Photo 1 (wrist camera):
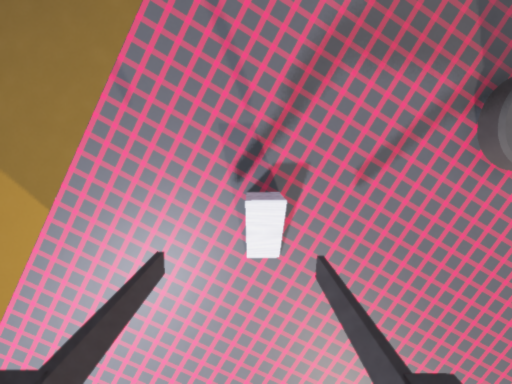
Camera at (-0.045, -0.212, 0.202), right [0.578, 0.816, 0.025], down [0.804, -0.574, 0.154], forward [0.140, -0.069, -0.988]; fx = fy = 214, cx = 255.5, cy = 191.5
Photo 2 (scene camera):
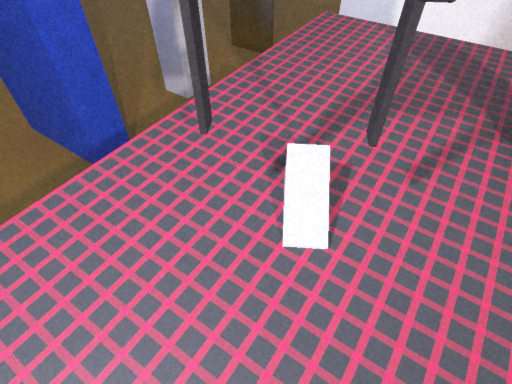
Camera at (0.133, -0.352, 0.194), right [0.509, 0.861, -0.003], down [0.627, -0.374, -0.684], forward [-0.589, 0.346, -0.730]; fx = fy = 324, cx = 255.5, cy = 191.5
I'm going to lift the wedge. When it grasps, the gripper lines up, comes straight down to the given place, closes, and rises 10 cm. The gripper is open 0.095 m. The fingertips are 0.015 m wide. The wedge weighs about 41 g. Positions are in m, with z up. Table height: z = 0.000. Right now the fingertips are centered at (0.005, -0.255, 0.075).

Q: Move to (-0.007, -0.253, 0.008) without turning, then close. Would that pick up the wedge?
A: Yes.
